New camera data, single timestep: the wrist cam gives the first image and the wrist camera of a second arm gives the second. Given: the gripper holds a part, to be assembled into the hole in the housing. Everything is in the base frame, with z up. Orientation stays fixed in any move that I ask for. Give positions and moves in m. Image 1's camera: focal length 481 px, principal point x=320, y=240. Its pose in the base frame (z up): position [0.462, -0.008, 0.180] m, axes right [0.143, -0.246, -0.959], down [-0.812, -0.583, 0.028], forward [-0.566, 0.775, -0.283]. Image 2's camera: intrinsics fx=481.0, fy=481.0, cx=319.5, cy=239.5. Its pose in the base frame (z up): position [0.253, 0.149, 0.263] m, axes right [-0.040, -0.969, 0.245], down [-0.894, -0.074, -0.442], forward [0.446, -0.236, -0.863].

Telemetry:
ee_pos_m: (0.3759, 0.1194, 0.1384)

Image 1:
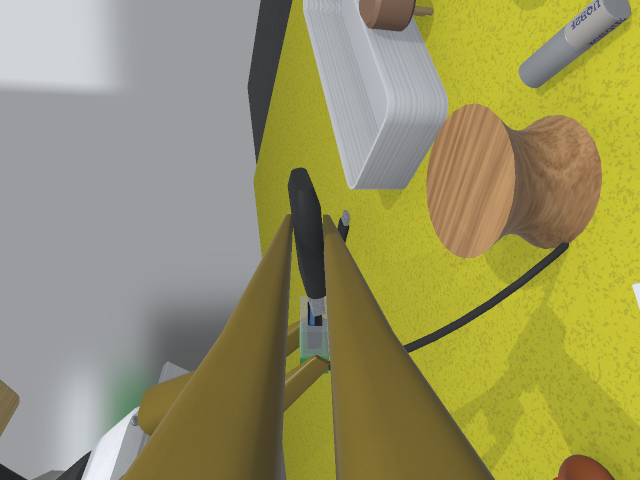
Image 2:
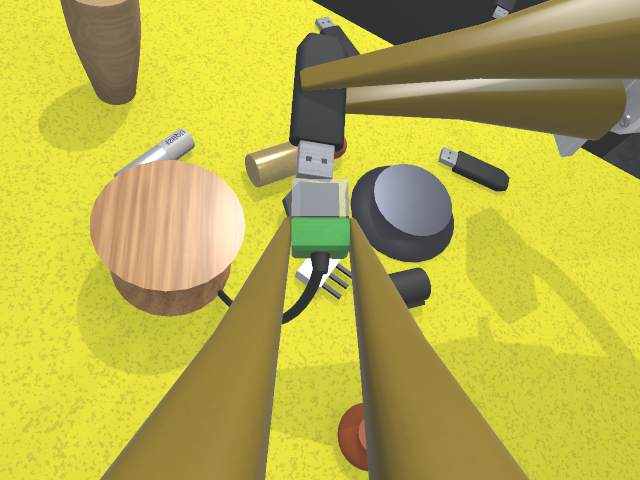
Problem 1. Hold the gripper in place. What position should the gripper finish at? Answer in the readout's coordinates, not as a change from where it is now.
(0.3759, 0.1194, 0.1384)
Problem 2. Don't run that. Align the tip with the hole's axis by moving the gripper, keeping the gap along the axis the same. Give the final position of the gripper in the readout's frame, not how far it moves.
(0.3758, 0.1177, 0.1390)
